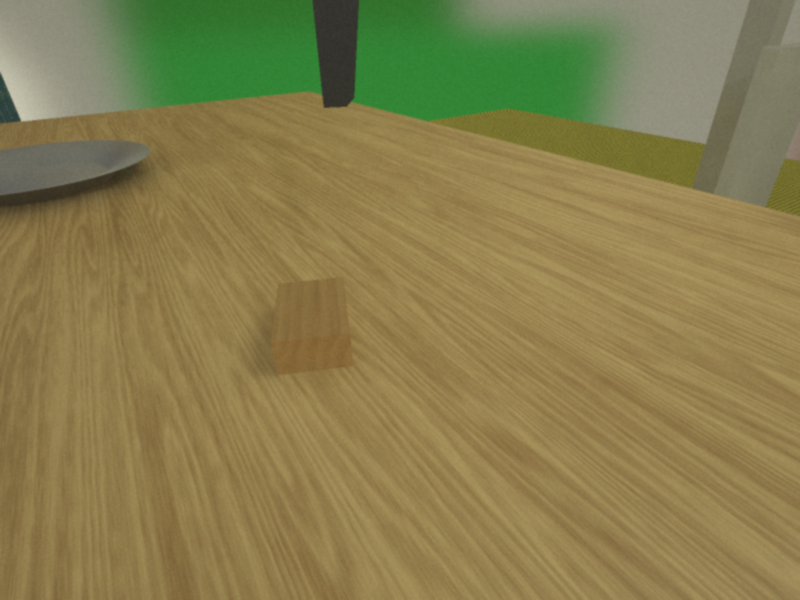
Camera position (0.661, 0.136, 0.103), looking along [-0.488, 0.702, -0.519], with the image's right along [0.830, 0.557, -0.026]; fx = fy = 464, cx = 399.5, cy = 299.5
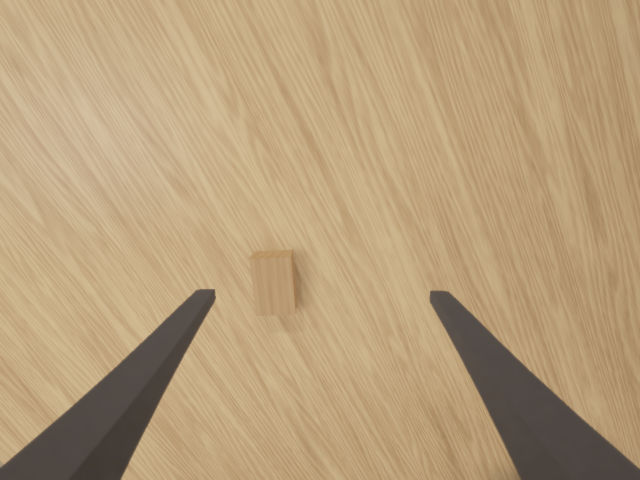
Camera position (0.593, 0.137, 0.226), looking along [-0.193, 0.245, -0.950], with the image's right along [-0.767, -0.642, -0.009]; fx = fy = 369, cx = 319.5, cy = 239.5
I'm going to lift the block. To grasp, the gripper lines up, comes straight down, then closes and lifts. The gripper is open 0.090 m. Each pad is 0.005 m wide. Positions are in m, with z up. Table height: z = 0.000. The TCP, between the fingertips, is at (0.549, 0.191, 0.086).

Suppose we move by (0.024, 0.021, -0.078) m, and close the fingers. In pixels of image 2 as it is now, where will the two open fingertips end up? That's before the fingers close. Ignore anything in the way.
(199, 238) and (343, 239)

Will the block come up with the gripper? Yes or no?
No

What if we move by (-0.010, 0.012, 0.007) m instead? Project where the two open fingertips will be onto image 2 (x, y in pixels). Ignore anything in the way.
(214, 336) and (431, 338)

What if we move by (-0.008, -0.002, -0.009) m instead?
(238, 291) and (439, 292)

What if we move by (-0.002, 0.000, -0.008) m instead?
(224, 287) and (427, 289)
